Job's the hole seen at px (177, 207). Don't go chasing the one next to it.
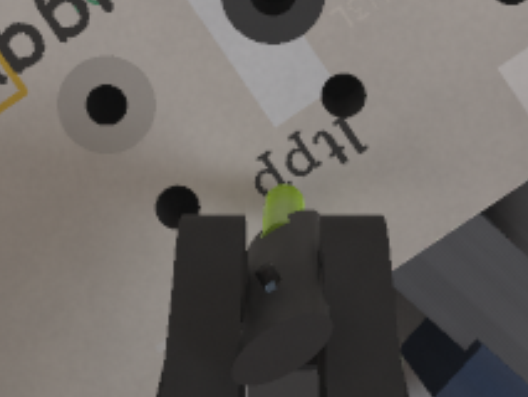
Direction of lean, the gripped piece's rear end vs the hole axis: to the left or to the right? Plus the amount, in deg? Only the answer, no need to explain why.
0 deg
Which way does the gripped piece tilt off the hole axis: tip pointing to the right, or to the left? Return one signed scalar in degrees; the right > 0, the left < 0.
0
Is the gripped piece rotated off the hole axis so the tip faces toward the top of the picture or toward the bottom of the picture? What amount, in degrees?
1 deg down
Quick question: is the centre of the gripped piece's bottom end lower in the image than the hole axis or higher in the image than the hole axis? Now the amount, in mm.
0.7 mm higher
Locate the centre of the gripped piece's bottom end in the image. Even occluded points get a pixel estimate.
[284, 203]
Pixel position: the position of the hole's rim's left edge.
[155, 207]
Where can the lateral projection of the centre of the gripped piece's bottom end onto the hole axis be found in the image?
[176, 211]
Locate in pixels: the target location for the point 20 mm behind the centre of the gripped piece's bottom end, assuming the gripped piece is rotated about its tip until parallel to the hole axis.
[284, 258]
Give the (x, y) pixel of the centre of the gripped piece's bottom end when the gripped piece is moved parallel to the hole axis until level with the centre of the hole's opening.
[284, 200]
